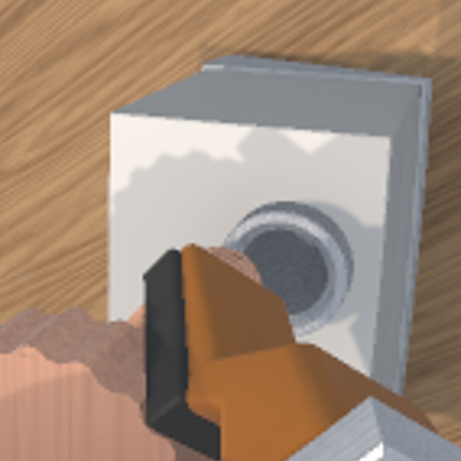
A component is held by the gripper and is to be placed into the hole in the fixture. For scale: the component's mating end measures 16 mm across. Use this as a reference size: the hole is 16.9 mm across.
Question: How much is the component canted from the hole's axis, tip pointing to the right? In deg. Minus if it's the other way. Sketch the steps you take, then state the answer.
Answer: Tip at (222, 285)
50 mm back along its center line: (116, 406)
If it were straight, that would be at (116, 406)
The difference has a component of 0.0 px to the left
At about 6.87 px/mm, that's 0.0 / 6.87 = 0.0 mm
Its rear end leans asin(0.0 / 50) = 0° that way
=> 0
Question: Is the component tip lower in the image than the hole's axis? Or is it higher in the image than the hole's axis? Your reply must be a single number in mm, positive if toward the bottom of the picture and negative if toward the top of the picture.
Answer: 1.5
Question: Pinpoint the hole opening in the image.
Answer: (280, 276)
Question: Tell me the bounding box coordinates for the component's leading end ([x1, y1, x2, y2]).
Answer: [185, 248, 260, 322]
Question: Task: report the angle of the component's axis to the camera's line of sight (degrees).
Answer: 26
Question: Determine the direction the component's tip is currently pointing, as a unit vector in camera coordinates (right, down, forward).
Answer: [0.38, -0.14, 0.91]
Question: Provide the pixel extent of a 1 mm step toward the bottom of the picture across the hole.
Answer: 5.1
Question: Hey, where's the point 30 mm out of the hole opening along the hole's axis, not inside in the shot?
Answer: (235, 340)
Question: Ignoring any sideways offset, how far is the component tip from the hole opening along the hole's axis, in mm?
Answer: 4.4 mm
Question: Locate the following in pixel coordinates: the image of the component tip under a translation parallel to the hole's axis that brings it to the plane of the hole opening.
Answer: (229, 277)
